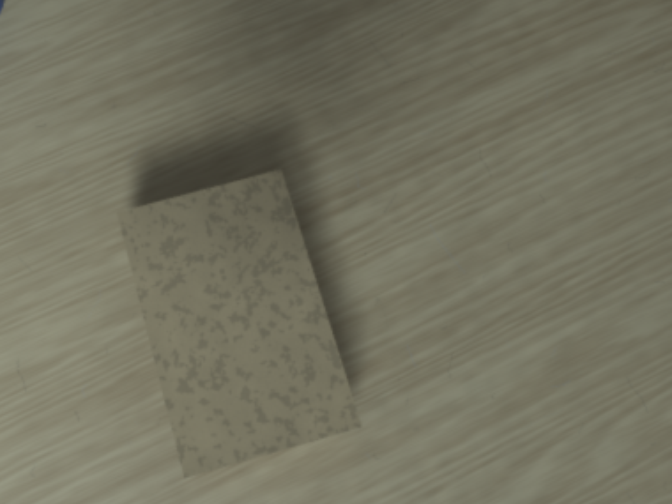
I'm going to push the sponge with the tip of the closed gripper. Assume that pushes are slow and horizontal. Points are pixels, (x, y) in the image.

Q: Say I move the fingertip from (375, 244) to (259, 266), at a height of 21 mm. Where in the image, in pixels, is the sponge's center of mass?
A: (234, 320)

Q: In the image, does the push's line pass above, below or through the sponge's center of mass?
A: Above it

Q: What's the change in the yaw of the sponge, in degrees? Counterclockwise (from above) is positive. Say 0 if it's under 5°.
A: 12
